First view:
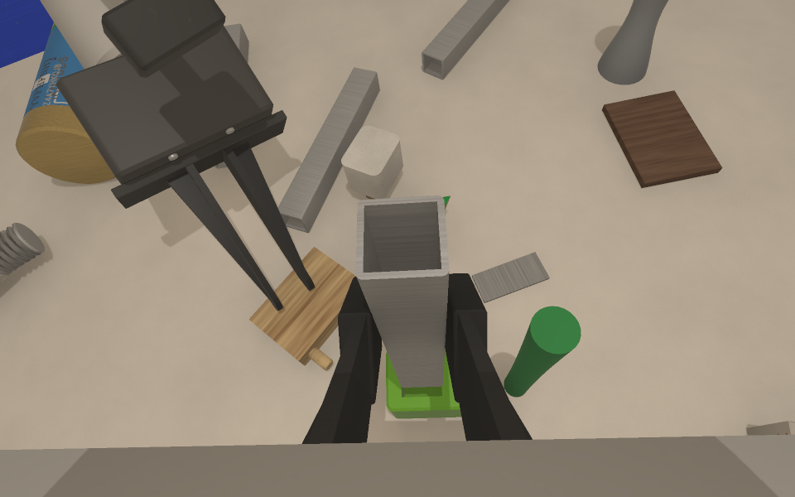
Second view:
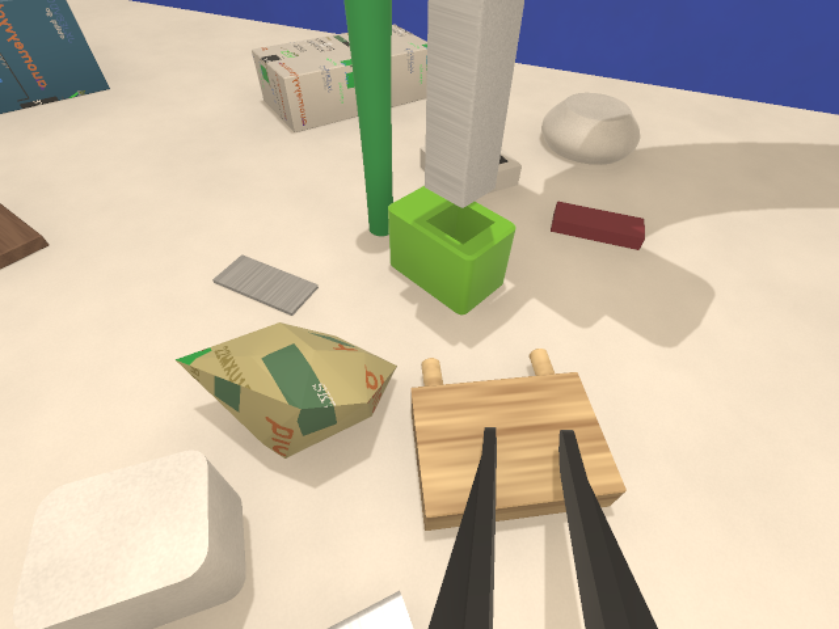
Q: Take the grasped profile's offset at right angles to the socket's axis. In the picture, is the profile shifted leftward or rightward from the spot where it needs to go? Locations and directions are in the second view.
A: It's shifted leftward.
